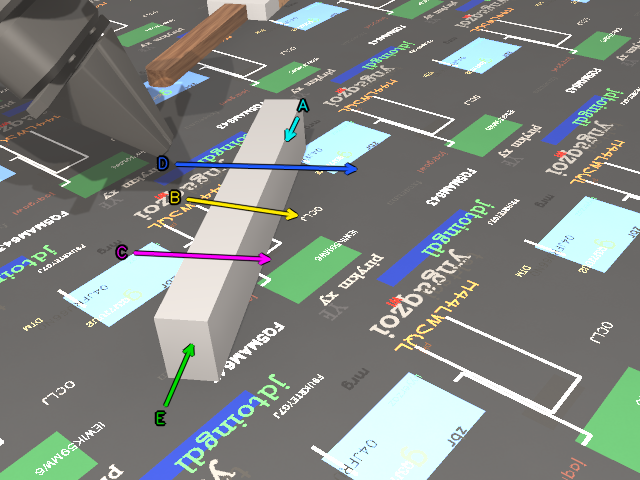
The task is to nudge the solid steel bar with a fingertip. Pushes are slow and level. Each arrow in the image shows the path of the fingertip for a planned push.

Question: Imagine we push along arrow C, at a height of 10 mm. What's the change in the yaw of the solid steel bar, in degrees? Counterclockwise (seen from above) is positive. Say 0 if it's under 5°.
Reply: 18
